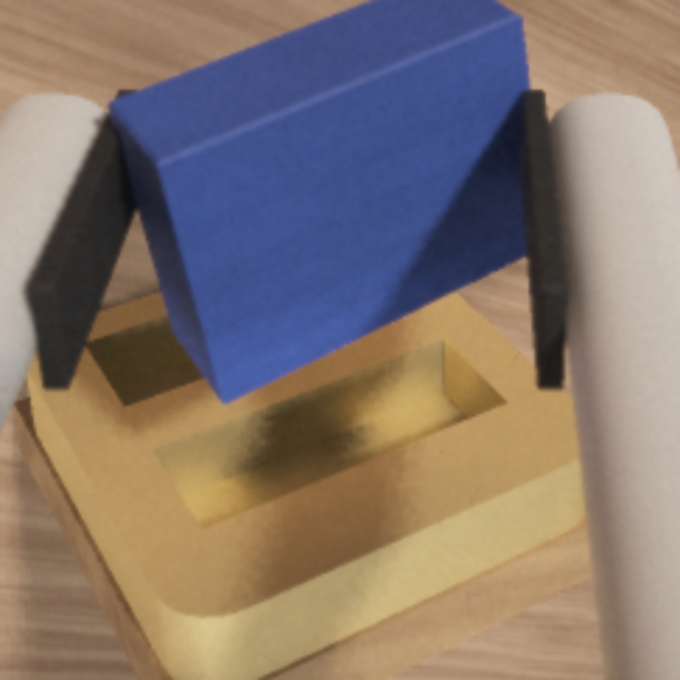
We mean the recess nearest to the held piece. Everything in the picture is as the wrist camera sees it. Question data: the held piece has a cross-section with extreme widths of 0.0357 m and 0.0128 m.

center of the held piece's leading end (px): (364, 290)
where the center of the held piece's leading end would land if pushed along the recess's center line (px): (370, 465)
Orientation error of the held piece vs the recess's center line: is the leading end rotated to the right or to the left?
right
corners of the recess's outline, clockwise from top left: (151, 450), (444, 339), (508, 402), (202, 529)
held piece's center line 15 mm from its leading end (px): (339, 165)
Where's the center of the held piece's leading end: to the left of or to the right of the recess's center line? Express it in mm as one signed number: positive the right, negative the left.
3.6
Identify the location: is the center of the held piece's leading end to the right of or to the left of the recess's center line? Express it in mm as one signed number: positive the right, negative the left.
3.6
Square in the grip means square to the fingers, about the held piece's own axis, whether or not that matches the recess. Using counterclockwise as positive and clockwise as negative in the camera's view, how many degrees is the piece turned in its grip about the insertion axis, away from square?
+31°
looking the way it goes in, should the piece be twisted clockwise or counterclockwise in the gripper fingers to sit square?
clockwise
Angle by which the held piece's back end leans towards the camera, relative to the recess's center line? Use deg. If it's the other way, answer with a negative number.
4
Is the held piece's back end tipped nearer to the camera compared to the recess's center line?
yes
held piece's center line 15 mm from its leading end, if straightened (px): (360, 157)
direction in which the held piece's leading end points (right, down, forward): [0.13, 0.87, 0.48]
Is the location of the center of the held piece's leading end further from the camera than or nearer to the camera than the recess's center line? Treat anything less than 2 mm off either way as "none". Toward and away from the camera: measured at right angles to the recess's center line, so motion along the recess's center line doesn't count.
nearer
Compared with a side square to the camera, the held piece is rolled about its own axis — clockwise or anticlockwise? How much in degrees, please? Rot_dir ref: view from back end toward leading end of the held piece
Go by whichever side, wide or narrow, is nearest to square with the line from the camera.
21° anticlockwise
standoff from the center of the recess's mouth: 22.1 mm
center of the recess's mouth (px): (334, 425)
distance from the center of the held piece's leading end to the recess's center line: 7.6 mm
